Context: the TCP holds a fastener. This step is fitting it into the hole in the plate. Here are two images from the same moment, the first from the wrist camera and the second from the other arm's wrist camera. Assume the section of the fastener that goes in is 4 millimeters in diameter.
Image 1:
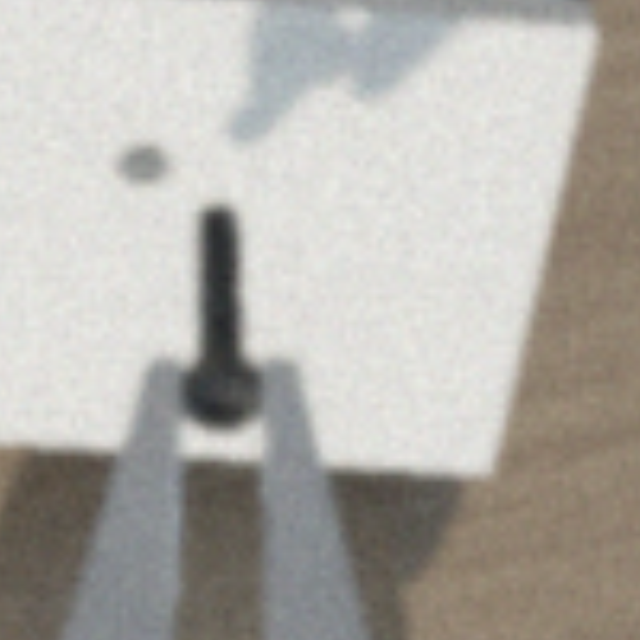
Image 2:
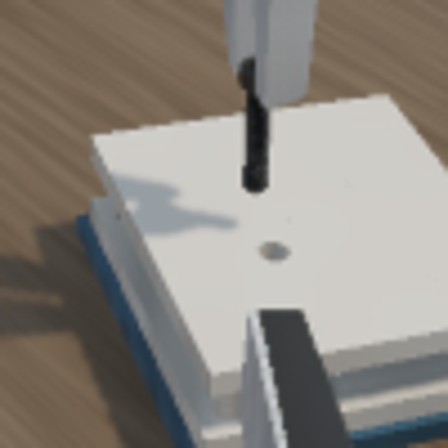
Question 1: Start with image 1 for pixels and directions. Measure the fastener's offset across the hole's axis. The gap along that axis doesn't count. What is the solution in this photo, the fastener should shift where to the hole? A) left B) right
A

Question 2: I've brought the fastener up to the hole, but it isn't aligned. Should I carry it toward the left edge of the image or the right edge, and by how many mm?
The left edge, 6.6 mm
